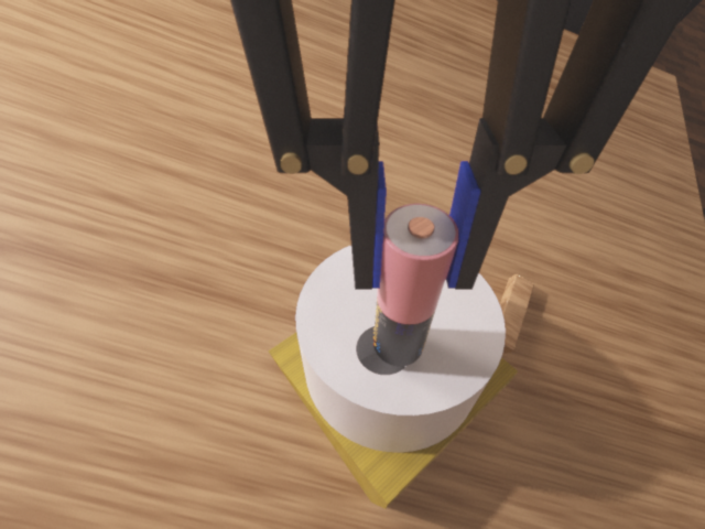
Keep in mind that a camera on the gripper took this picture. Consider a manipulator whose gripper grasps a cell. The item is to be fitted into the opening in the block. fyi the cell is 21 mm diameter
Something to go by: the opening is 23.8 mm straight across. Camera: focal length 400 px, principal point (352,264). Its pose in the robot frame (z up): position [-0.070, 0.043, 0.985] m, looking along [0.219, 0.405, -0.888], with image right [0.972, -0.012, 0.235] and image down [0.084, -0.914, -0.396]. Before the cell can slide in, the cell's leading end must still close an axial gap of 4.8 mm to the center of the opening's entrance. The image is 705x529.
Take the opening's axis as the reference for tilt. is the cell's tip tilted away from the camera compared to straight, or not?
yes
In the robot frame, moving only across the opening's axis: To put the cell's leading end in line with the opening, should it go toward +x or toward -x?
-x
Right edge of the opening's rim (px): (411,354)
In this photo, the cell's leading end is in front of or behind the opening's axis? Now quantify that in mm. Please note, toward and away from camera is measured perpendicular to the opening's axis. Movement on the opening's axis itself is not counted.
1.4 mm behind
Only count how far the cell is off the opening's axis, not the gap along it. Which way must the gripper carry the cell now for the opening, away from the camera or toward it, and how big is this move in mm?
Toward the camera, 1.4 mm.
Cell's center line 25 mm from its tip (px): (404,312)
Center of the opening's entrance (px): (383,349)
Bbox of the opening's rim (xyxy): [355, 324, 411, 375]
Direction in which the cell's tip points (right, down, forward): [0.00, 0.60, 0.80]
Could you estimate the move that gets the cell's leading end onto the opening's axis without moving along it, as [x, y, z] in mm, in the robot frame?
[-5.6, -0.1, -1.3]
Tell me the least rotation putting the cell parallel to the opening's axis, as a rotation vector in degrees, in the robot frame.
[-3, 0, -1]
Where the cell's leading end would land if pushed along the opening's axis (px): (397,348)
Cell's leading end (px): (398,342)
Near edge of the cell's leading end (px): (394,366)
